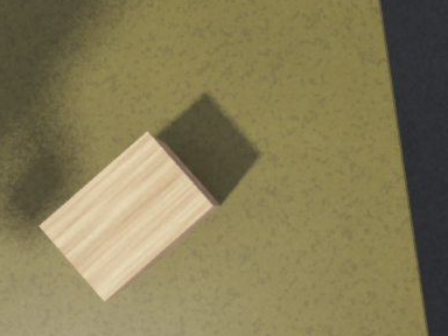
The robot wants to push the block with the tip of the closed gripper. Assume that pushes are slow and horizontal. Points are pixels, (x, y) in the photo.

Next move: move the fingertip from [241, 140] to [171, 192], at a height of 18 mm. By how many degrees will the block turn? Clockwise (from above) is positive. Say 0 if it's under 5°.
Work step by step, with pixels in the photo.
In the photo, it goes mostly left.
The center of mass is at [138, 215].
The push's line passes through the center of mass.
Pushing left, through the center of mass, slides it with almost no turn.
Answer: 0
